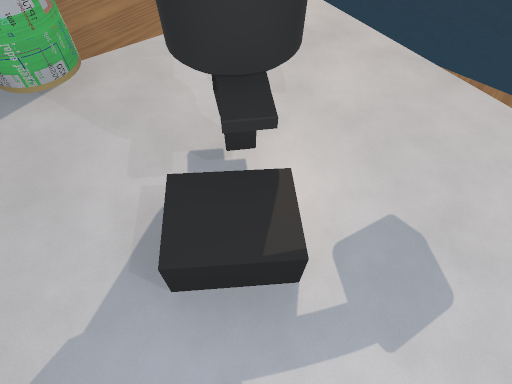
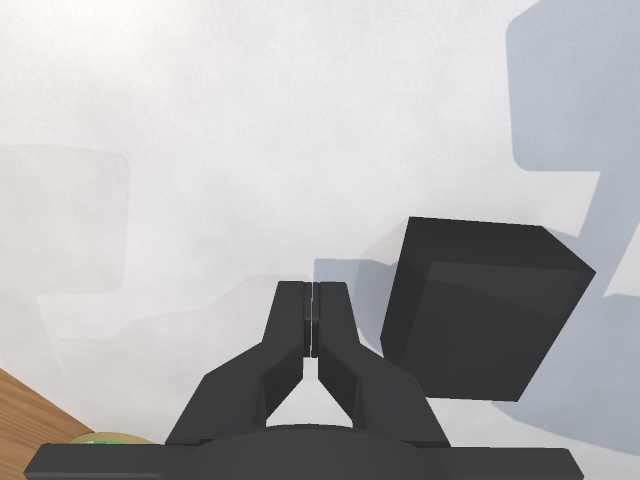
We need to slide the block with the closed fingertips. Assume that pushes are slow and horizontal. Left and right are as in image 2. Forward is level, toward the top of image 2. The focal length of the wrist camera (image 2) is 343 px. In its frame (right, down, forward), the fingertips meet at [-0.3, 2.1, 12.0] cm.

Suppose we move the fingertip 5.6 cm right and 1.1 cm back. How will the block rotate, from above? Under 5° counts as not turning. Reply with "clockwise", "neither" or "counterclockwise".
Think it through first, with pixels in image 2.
The push goes from [311, 300] to [464, 324].
In image 2, it goes mostly right.
The center of mass is at [465, 312]. Projected to the push's height, it's at [471, 323].
The push's line passes through the center of mass.
Pushing right, through the center of mass, slides it with almost no turn.
Answer: neither
